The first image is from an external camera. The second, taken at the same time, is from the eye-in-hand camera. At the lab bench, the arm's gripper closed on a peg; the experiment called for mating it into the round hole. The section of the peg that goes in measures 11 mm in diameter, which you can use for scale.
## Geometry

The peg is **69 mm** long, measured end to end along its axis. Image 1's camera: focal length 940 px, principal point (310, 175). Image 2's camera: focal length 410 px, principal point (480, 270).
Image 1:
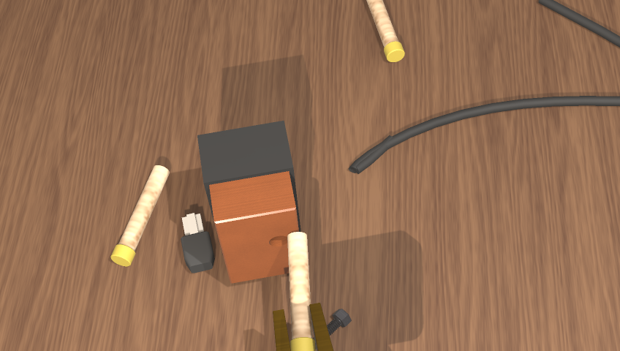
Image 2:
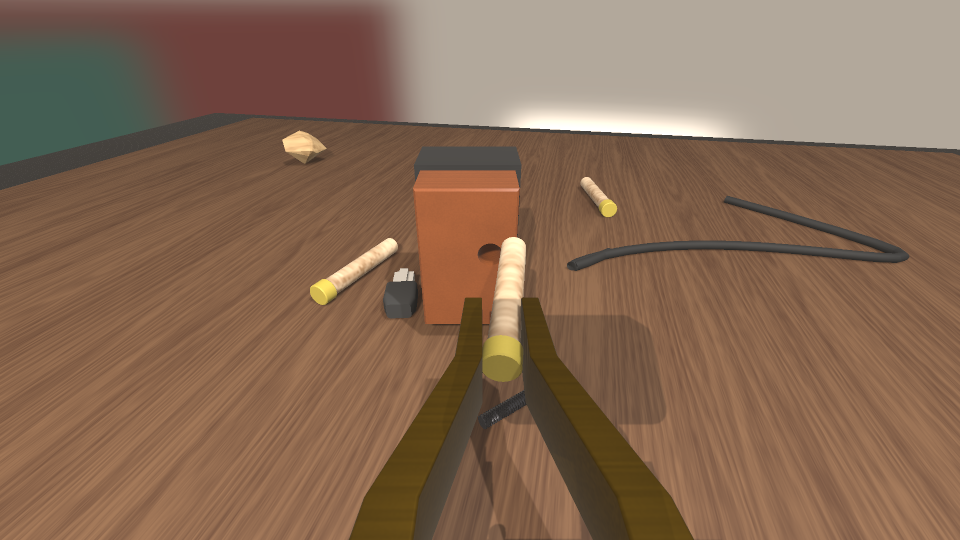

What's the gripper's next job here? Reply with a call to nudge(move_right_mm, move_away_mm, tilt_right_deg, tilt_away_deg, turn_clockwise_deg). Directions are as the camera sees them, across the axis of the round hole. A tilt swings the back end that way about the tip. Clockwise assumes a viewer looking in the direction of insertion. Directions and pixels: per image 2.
nudge(-10.8, 3.1, 8, -4, 0)
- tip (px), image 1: (297, 236)
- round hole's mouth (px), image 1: (279, 241)
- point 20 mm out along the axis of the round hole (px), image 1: (284, 272)
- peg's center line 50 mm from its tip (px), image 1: (301, 321)
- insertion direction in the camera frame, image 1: [-0.17, -0.82, 0.55]
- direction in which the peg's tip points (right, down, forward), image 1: [-0.05, -0.87, 0.48]
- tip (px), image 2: (513, 247)
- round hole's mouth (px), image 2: (490, 254)
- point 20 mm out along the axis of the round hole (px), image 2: (491, 278)
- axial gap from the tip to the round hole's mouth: 0.13 cm
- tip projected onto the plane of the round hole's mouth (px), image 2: (513, 246)
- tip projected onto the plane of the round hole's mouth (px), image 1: (296, 234)

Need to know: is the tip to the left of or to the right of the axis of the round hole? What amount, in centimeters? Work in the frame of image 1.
right, 1.04 cm

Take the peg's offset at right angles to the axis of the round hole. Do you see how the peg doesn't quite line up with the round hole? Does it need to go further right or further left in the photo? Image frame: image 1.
It needs to go further left.
